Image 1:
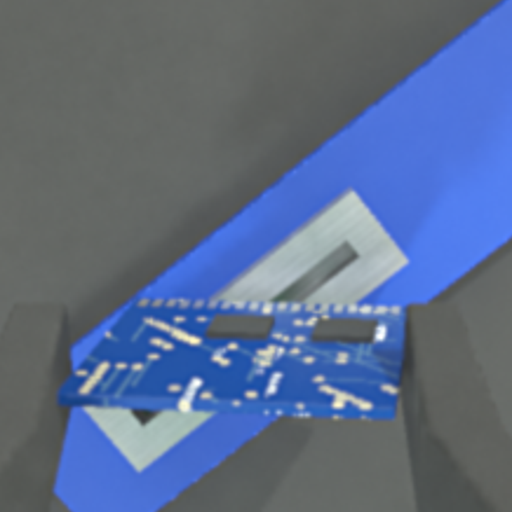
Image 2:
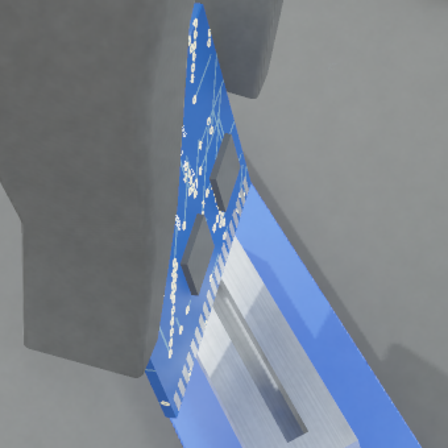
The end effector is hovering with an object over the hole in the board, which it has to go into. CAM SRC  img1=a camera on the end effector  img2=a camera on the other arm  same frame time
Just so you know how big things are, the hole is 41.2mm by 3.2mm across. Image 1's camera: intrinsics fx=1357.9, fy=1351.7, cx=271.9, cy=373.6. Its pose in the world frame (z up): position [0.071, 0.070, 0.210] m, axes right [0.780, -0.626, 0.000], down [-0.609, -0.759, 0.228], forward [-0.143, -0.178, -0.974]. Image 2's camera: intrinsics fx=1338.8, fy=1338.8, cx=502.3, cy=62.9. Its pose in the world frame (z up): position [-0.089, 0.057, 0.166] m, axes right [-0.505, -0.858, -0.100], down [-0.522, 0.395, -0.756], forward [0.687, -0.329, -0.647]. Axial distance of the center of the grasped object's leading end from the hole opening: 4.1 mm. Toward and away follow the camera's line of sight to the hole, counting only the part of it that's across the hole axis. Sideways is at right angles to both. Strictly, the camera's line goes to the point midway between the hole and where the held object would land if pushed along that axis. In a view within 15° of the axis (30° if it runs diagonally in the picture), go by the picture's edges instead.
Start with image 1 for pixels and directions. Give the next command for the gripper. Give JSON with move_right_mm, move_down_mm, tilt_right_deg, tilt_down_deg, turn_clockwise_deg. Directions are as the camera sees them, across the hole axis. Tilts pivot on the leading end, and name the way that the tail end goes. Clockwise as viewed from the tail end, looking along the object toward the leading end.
{"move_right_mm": -4.2, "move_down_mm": 4.9, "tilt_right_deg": 8, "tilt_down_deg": -6, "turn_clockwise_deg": -39}
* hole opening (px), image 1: [243, 334]
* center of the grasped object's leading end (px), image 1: [271, 307]
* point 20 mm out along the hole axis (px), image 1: [240, 364]
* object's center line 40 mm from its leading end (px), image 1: [224, 403]
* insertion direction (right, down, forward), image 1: [0.00, -0.23, 0.97]
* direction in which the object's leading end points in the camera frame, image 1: [0.14, -0.33, 0.94]
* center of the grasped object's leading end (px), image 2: [211, 293]
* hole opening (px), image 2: [241, 335]
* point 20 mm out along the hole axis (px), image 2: [208, 243]
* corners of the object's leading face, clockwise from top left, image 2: [241, 183], [251, 184], [177, 418], [166, 417]
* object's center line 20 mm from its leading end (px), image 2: [184, 215]
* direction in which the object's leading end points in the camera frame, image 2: [0.01, 0.65, 0.76]
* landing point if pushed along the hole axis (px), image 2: [218, 311]
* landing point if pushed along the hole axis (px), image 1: [271, 302]
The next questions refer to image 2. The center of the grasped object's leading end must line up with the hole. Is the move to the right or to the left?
right
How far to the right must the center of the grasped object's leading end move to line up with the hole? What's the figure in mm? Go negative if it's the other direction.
+1.9
